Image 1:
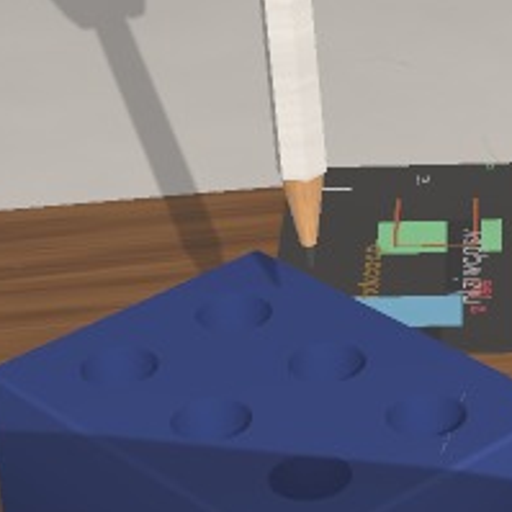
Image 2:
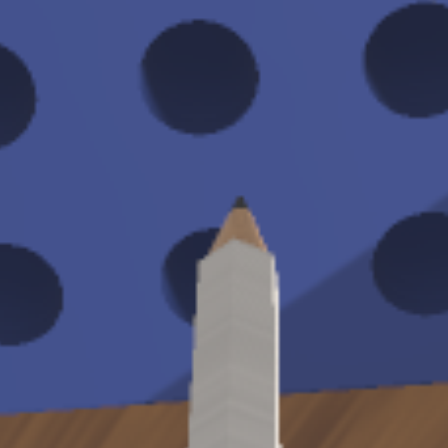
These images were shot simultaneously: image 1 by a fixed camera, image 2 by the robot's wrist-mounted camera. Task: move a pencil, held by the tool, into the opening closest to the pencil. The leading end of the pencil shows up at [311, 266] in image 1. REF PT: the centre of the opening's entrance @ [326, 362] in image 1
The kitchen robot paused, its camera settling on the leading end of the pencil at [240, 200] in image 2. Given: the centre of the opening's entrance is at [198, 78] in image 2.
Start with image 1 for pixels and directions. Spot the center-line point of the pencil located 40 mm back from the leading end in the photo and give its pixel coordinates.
[289, 42]

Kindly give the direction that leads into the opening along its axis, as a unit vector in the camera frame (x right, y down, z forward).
[0.01, 0.88, 0.48]

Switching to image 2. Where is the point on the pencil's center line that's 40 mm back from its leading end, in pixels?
[236, 392]

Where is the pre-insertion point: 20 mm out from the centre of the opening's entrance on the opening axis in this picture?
[197, 148]

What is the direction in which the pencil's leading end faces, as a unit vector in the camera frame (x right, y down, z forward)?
[0.02, -0.56, 0.83]

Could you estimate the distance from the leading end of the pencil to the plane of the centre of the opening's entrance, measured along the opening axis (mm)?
22 mm

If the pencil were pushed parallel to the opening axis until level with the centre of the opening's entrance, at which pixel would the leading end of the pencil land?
[238, 119]

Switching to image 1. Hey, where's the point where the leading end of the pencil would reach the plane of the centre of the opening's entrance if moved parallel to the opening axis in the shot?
[319, 382]

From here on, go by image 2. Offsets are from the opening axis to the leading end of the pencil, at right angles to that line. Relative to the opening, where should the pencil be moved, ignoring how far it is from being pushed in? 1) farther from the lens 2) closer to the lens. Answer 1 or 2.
2

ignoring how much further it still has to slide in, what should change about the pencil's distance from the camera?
make it closer

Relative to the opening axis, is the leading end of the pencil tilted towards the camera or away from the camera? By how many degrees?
towards, 1 deg

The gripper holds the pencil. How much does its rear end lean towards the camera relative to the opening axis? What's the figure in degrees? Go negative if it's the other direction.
-1

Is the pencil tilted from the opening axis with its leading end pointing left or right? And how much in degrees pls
right, 1 deg

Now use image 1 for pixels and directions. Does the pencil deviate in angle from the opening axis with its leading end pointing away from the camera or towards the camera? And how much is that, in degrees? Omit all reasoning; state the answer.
towards, 1 deg
